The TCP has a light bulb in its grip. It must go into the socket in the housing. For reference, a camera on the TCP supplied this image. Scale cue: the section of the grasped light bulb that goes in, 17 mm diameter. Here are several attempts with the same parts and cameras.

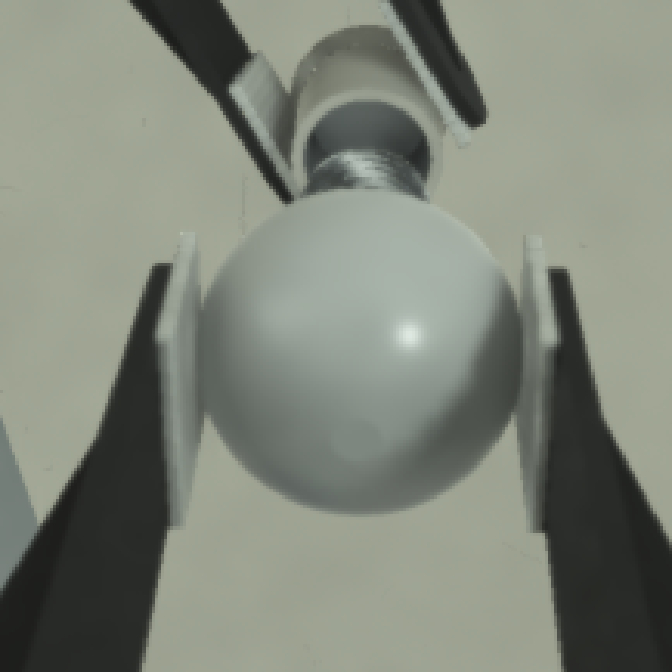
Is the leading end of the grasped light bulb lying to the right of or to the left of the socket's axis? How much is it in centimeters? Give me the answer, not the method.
0.00 cm

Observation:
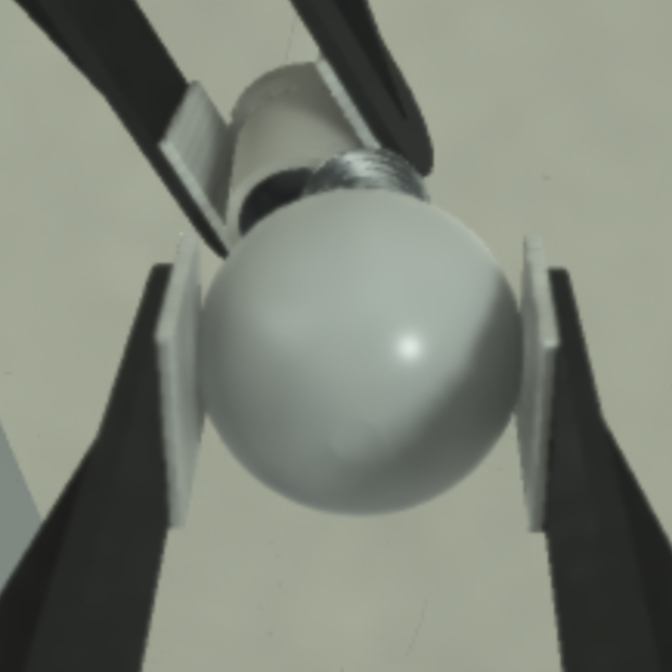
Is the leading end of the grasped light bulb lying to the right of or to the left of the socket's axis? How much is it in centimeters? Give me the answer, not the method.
right, 0.77 cm

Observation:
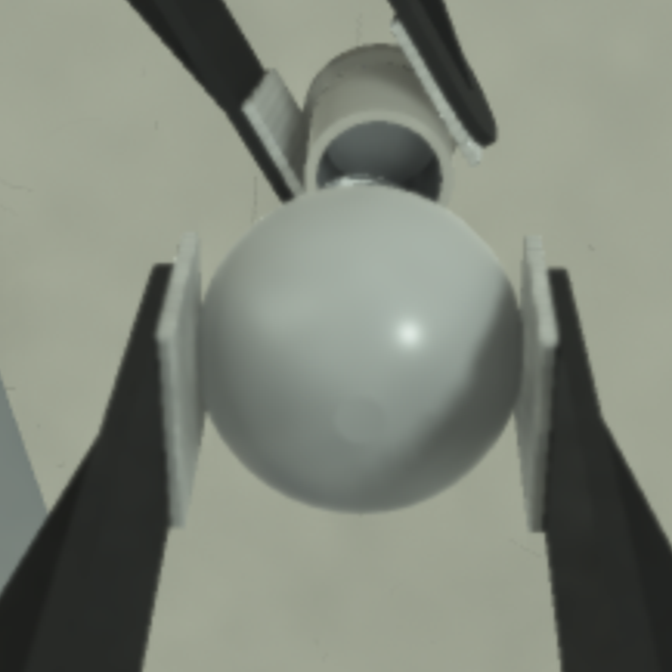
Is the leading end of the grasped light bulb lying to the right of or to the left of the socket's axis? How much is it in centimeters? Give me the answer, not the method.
left, 0.22 cm

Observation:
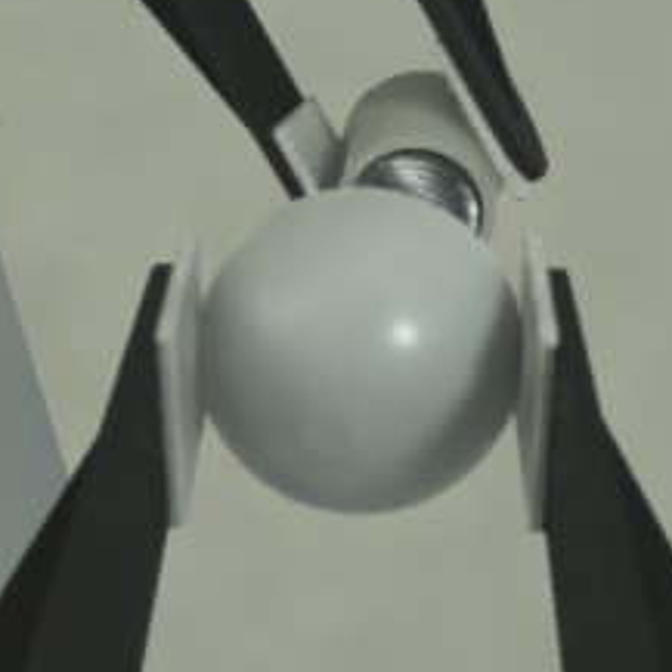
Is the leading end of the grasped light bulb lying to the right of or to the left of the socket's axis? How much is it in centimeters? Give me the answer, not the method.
left, 0.01 cm
